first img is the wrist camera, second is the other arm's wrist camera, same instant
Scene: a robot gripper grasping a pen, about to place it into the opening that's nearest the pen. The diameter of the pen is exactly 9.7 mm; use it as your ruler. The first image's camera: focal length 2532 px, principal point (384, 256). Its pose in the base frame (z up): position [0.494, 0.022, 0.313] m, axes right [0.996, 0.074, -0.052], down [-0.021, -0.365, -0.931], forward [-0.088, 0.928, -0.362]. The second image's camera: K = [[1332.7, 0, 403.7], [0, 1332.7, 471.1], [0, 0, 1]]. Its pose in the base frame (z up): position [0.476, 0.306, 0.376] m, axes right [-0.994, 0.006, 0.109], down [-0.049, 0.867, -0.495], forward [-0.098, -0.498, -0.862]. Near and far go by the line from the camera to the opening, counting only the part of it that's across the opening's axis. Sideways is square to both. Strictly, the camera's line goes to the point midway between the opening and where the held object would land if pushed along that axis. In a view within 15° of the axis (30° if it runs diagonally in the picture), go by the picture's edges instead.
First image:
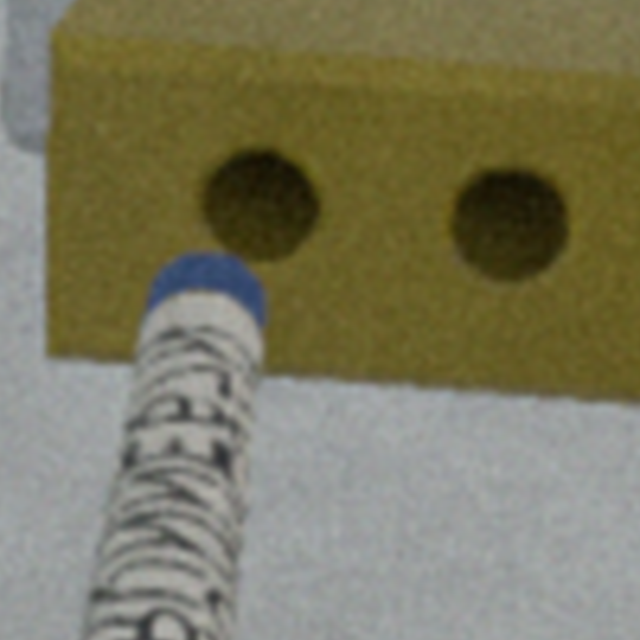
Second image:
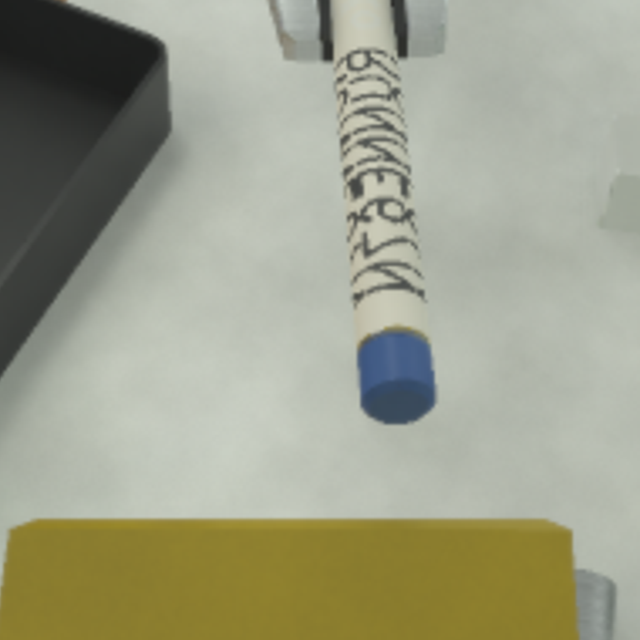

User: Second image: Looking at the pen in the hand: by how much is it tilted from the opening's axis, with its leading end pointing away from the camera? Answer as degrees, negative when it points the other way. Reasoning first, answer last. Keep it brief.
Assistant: Leading end at (399, 407)
50 mm back along its center line: (372, 126)
If it were straight, that would be at (399, 107)
The difference has a component of 18.0 px away from the camera
At about 4.79 px/mm, that's 18.0 / 4.79 = 3.8 mm
Its back end leans asin(3.8 / 50) = 4° that way, so its leading end points toward the camera
So: -4
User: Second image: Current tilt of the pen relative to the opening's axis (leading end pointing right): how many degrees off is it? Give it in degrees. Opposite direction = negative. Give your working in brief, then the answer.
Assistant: Leading end at (399, 407)
50 mm back along its center line: (372, 126)
If it were straight, that would be at (399, 107)
The difference has a component of 27.8 px left
At about 6.89 px/mm, that's 27.8 / 6.89 = 4.0 mm
Its back end leans asin(4.0 / 50) = 5° that way, so its leading end points right
So: 5
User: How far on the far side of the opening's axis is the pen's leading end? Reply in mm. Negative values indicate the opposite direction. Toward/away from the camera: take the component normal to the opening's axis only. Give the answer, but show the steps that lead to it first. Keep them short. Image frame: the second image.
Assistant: The second image: leading end at (399, 407), opening at (386, 563)
The first image: leading end at (208, 300), opening at (259, 209)
Let g be the gap along the axis, d the offset away from the second image's camera, and s the offset to the right in the second image
s ≈ 1.6 mm
In the second image it looks 19.6 mm out along the axis: 0.92 g - 0.4 d = 19.6
In the first image it looks 8.6 mm out along the axis: 0.33 g + 0.89 d + 0.3 s = 8.6
Solving: g = 21.8 mm, d = 1.1 mm
So: 1.1
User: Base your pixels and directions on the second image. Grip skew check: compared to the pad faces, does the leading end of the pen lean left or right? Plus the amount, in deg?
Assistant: 0 deg
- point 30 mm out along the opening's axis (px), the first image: (213, 324)
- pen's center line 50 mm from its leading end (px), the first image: (159, 618)
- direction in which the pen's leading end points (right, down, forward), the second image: [0.08, 0.85, -0.52]
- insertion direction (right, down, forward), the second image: [0.00, 0.89, -0.46]
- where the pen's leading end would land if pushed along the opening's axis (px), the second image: (399, 566)
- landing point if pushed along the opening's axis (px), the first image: (242, 219)
